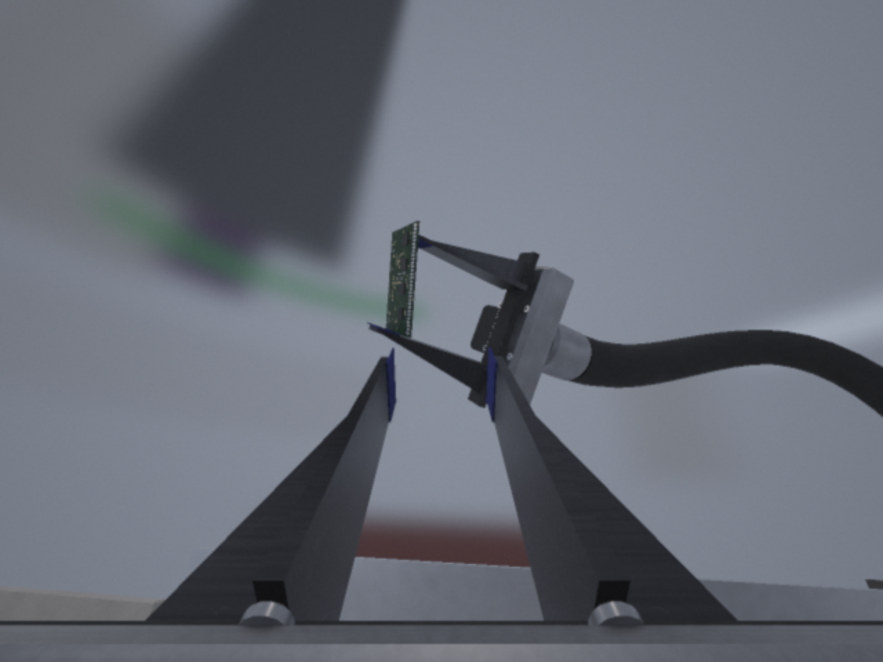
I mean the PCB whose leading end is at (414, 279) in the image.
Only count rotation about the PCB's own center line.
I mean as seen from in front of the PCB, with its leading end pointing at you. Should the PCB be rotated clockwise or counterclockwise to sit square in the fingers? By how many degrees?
clockwise, 16 degrees

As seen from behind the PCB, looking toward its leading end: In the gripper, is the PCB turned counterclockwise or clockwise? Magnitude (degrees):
clockwise, 16 degrees

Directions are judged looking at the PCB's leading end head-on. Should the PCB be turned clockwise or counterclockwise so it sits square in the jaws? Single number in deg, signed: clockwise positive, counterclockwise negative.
16

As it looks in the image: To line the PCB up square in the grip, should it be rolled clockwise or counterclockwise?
clockwise
